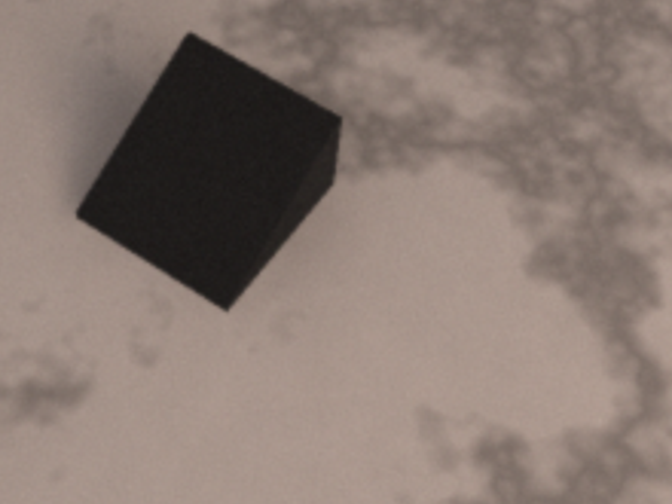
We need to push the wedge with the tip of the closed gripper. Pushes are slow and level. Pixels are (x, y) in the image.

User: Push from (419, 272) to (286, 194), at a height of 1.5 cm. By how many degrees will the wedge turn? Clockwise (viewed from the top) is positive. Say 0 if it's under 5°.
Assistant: 0
